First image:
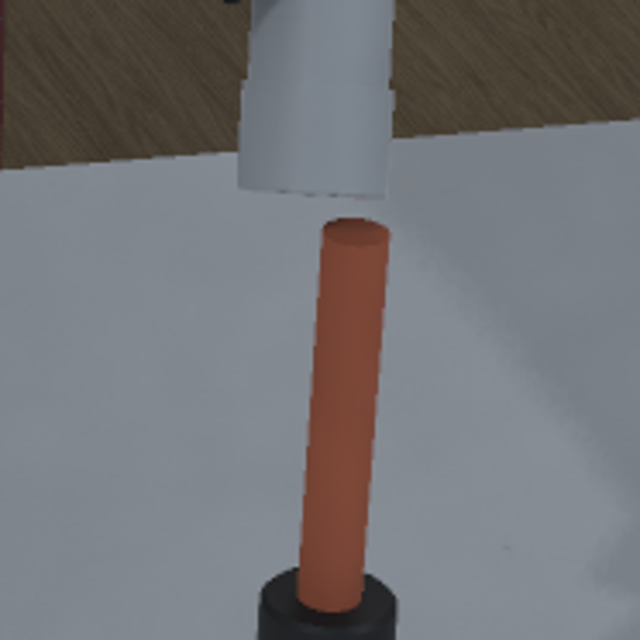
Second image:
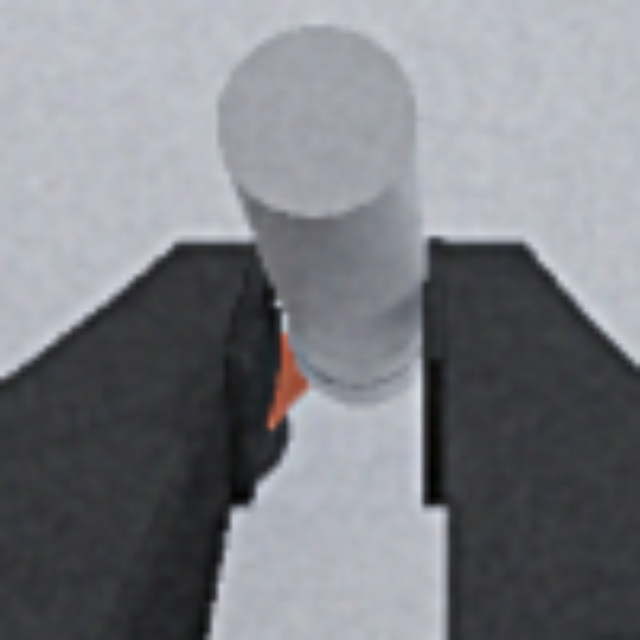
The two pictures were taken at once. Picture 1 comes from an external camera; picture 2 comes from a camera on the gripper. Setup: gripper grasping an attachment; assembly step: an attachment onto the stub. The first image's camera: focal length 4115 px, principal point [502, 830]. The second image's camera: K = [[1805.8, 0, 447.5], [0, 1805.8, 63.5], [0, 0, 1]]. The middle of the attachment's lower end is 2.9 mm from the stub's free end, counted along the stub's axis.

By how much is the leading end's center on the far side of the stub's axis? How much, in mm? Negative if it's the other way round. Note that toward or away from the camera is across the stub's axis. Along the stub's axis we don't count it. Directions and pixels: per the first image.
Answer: +1.0

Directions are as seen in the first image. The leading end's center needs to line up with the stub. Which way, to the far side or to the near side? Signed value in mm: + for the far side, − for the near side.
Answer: -1.0
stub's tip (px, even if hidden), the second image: [346, 305]
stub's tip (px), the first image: [356, 232]
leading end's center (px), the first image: [312, 194]

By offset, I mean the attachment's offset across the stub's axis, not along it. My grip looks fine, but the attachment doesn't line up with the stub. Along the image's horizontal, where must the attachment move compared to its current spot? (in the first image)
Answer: To the right of it.
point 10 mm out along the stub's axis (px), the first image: [363, 130]
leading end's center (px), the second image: [363, 336]
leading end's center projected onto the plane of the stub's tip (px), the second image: [353, 347]

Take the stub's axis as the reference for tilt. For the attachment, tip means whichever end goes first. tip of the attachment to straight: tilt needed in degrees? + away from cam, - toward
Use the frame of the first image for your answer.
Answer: +24°

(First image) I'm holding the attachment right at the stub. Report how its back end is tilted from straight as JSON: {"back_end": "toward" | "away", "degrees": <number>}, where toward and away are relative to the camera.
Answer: {"back_end": "away", "degrees": 24}
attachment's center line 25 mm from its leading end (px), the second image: [350, 276]
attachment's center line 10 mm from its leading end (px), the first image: [318, 83]
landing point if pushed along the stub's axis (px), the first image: [310, 223]
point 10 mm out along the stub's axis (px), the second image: [380, 267]
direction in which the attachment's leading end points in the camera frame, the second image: [0.00, 0.35, 0.94]
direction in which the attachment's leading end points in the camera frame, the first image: [-0.06, 0.99, 0.14]
